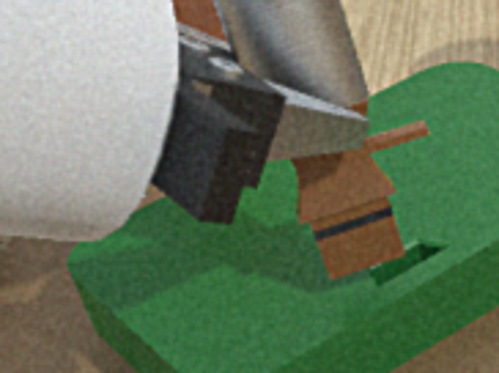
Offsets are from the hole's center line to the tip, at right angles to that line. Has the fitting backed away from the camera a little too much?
No
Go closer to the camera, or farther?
Farther.
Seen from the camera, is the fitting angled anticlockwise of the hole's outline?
No
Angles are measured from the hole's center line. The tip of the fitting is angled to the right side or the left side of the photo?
It is angled to the right side.
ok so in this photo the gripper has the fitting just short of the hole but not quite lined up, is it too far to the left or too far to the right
too far to the left
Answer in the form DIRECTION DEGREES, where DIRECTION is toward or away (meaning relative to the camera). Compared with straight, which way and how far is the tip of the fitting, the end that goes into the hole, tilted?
toward 6
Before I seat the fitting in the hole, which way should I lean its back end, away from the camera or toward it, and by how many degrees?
Toward the camera, by 6 degrees.
